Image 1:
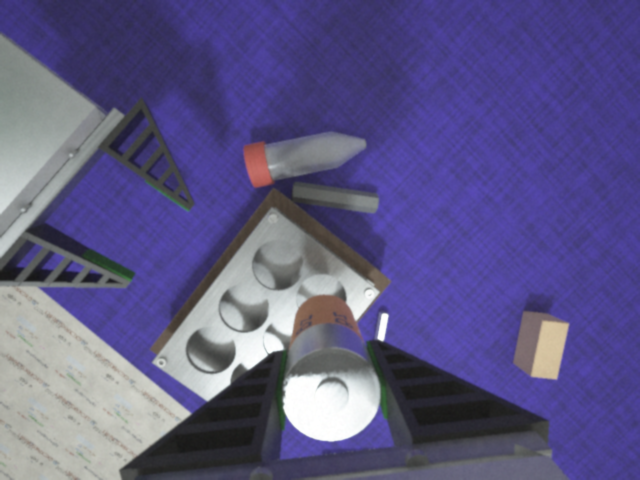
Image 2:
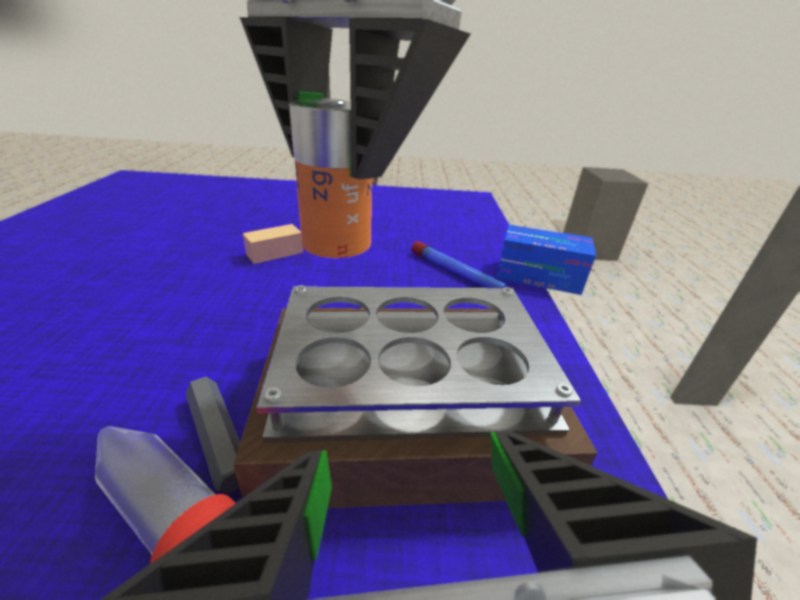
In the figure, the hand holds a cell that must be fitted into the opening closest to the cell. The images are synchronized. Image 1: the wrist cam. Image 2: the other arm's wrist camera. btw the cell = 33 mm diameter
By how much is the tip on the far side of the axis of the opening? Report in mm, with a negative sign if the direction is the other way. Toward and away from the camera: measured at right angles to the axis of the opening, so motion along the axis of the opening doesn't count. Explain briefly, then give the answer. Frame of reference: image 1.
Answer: Image 1: tip at (324, 323), opening at (321, 299)
Image 2: tip at (336, 243), opening at (338, 313)
Let g be the gap along the axis, d the offset away from image 1's camera, and s the offset to the right in image 1
s ≈ 0.0 mm
In image 1 it looks 13.1 mm out along the axis: 0.3 g + 0.95 d = 13.1
In image 2 it looks 34.2 mm out along the axis: 0.82 g + 0.37 d + 0.44 s = 34.2
Solving: g = 41.4 mm, d = 0.7 mm
=> 0.7
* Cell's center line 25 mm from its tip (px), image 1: (326, 345)
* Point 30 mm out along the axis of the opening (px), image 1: (323, 315)
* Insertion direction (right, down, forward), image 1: [-0.03, -0.10, 0.99]
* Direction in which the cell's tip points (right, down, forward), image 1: [-0.02, -0.10, 0.99]
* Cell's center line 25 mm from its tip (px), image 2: (335, 192)
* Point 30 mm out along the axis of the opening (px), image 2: (336, 264)
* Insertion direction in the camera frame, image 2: [-0.05, 0.84, 0.54]
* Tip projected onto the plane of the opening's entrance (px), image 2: (339, 313)
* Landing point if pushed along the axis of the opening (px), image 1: (321, 300)
